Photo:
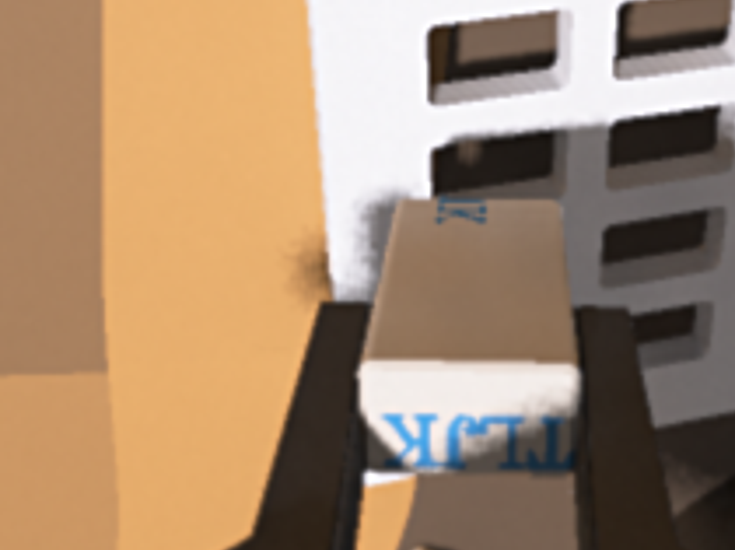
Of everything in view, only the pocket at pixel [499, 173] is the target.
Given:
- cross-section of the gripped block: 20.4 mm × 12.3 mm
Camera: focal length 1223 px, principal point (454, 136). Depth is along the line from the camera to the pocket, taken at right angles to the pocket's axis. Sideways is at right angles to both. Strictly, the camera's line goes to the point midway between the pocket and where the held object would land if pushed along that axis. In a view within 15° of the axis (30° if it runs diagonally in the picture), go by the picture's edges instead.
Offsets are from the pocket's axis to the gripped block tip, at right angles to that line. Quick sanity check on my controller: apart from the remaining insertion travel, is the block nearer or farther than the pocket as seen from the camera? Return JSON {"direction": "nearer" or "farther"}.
{"direction": "nearer"}

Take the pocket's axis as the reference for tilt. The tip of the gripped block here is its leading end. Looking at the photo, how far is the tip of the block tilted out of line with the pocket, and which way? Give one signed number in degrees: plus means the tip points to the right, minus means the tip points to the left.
10°

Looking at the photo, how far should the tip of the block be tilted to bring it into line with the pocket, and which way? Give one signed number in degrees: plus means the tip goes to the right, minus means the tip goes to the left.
-10°

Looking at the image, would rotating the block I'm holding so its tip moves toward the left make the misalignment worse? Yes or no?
No

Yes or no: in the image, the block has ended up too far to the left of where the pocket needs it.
Yes

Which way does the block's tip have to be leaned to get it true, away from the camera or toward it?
Toward
